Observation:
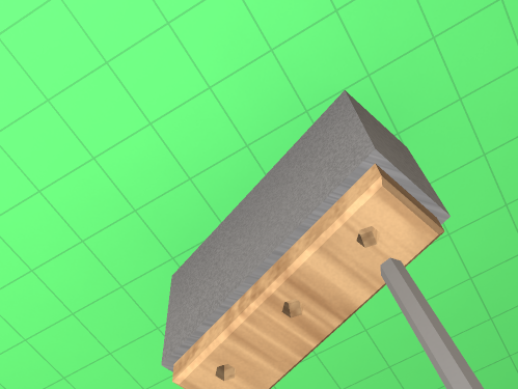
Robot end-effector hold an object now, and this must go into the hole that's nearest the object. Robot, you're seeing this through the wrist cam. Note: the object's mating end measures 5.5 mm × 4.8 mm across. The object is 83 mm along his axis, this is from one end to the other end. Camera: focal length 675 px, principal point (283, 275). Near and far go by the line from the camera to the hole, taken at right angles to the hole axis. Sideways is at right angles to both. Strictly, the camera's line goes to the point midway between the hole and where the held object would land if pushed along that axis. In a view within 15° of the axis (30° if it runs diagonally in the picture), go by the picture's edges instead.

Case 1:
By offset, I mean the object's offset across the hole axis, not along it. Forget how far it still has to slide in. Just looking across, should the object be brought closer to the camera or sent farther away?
closer

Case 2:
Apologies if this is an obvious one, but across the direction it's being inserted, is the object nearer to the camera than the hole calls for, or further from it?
further

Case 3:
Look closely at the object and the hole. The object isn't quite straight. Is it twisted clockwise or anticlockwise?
anticlockwise

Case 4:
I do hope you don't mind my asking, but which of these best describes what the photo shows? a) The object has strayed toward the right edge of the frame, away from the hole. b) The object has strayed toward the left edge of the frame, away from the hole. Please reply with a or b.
a

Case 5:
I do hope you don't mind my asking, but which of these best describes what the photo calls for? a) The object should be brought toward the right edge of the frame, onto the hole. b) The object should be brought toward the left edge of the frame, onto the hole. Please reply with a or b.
b

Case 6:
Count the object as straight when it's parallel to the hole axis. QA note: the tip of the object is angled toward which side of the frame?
Left
